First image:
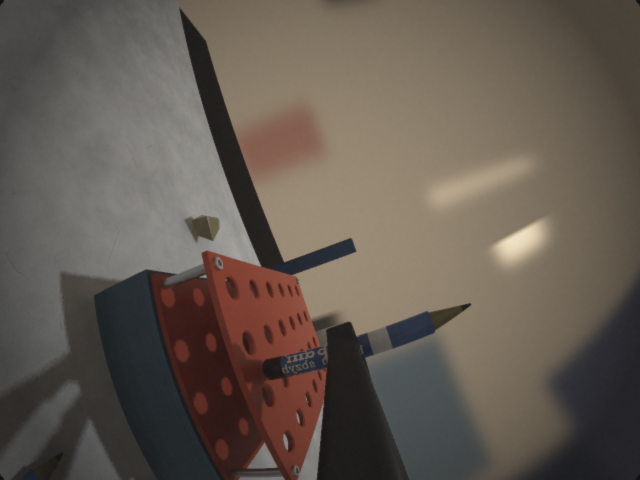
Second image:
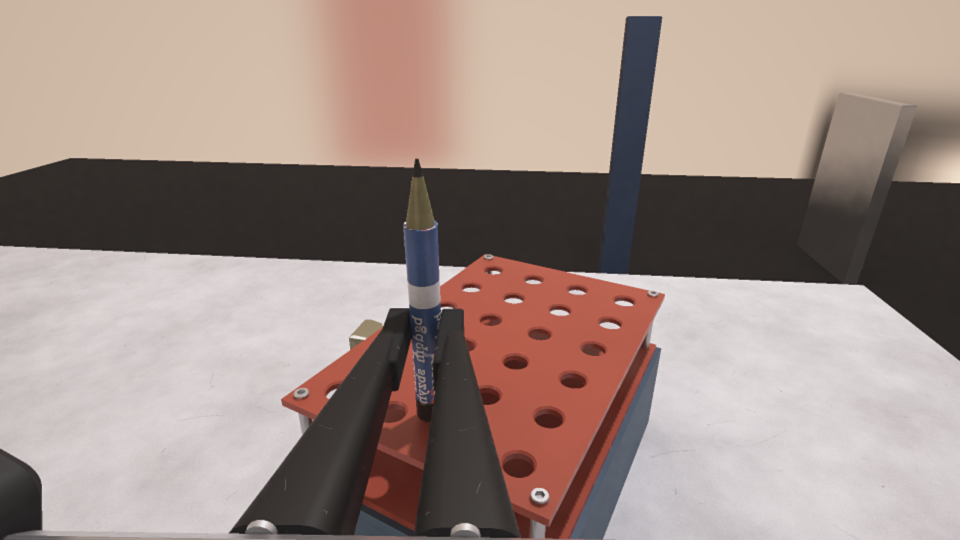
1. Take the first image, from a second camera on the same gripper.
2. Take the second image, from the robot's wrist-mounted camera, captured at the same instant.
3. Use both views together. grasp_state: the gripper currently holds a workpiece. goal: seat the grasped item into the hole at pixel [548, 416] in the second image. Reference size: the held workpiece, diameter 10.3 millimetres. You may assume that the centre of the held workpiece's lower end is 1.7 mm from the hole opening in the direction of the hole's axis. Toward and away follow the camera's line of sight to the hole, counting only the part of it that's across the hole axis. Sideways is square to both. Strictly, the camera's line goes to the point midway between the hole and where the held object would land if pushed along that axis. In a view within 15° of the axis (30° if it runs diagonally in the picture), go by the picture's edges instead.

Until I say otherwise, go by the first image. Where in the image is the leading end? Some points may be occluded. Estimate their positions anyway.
[266, 370]

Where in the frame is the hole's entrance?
[300, 417]

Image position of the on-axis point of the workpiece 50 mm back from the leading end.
[373, 343]

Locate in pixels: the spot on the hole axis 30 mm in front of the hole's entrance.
[352, 405]

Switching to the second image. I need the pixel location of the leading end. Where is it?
[430, 414]

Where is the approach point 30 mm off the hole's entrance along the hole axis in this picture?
[553, 348]

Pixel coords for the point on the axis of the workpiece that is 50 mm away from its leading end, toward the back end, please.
[424, 298]

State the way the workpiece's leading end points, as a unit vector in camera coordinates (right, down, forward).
[0.00, 0.89, 0.46]

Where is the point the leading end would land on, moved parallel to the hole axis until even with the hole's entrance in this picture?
[431, 417]

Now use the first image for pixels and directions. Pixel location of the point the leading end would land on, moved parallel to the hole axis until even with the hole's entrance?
[263, 370]

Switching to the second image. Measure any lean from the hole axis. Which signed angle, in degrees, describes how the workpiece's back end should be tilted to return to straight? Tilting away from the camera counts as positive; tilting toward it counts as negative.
+3°

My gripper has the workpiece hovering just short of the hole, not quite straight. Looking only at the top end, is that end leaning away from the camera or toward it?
Toward the camera.

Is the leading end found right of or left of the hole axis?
Left

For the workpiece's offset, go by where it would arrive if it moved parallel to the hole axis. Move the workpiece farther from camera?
Yes

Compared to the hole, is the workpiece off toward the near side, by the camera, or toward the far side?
Toward the near side, 2 mm.

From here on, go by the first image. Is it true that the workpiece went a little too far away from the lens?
No

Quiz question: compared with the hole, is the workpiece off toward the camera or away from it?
Toward it
